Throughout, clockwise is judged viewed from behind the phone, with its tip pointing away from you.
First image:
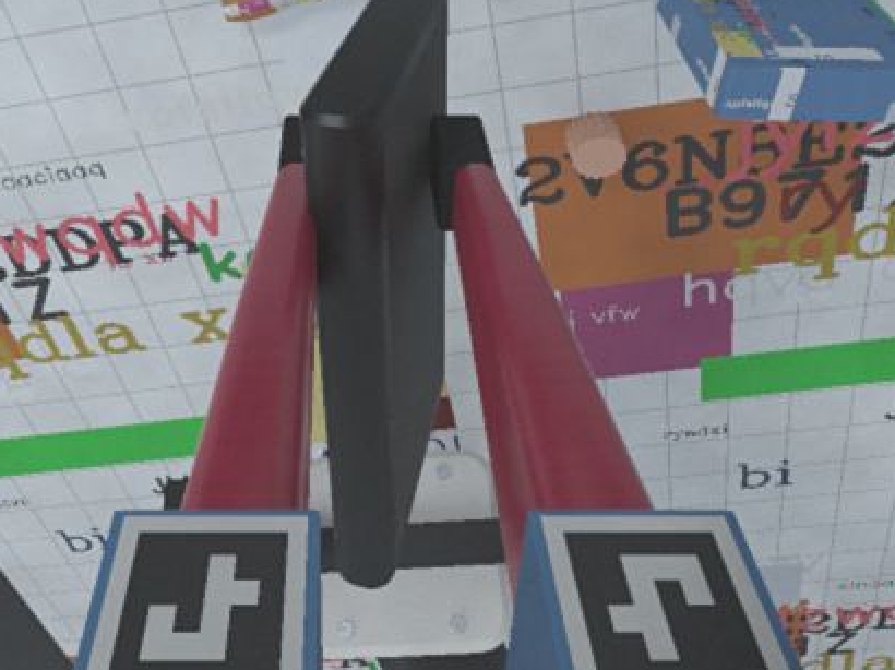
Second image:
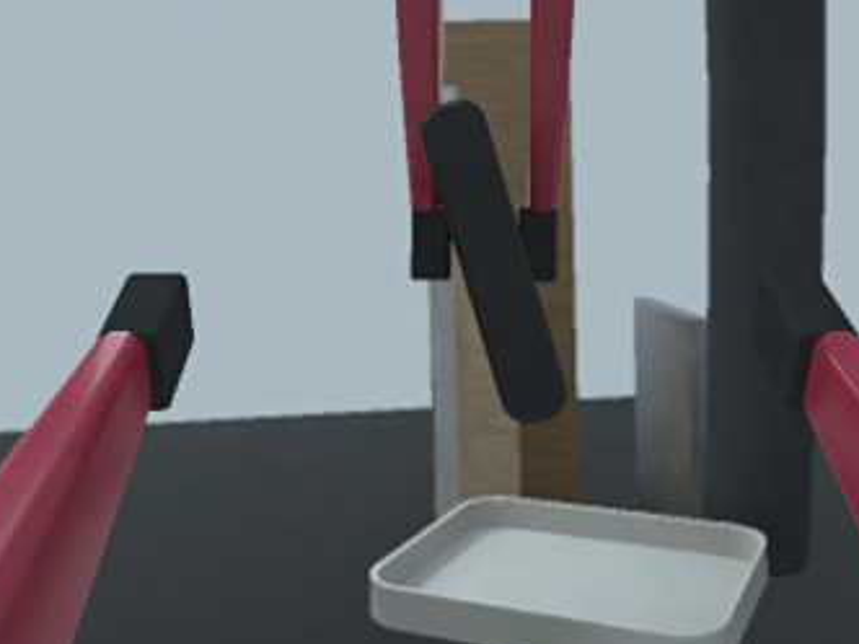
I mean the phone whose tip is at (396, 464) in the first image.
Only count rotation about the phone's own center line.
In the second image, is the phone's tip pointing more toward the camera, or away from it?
Toward

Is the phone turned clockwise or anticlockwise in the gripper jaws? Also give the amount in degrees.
Clockwise, 17°

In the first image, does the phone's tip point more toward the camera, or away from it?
Away
